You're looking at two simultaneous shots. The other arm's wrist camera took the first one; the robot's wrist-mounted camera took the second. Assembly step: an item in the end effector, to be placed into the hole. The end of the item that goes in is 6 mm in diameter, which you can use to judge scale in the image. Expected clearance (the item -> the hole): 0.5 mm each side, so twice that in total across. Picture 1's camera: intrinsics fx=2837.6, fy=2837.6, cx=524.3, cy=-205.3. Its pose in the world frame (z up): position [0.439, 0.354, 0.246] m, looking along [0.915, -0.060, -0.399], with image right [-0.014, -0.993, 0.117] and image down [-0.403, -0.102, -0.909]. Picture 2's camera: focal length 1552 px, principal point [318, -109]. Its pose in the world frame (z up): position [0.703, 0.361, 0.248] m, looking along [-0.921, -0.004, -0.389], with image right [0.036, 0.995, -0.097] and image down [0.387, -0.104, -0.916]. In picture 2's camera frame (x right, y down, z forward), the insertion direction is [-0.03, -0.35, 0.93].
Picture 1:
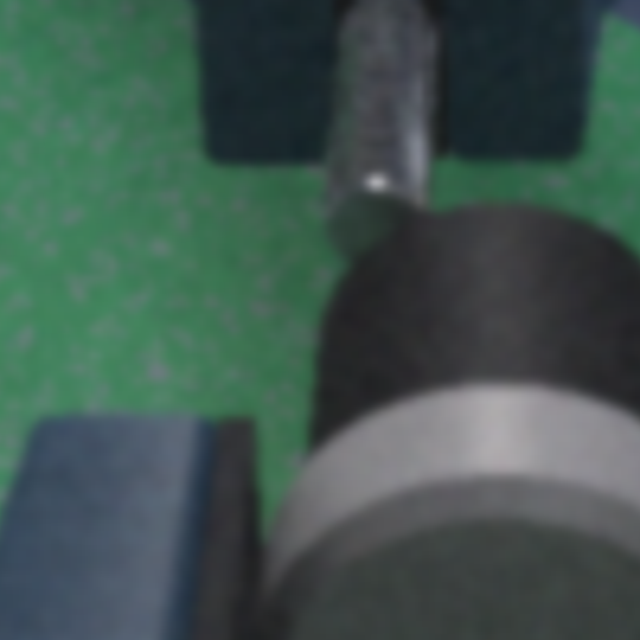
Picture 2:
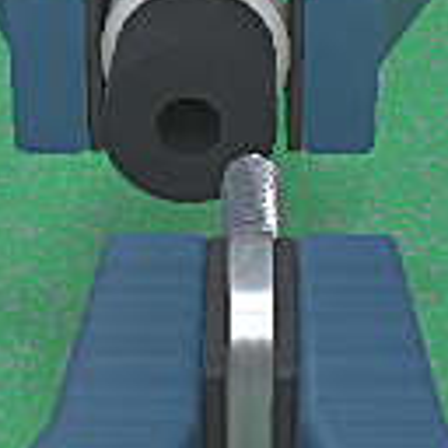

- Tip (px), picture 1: [375, 229]
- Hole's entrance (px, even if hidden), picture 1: [499, 354]
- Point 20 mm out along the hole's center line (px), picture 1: [498, 142]
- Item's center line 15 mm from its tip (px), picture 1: [384, 85]
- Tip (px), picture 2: [252, 179]
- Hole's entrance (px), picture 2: [189, 126]
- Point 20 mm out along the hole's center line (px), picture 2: [179, 232]
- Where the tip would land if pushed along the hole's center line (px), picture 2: [252, 124]
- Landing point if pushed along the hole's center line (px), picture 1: [367, 352]
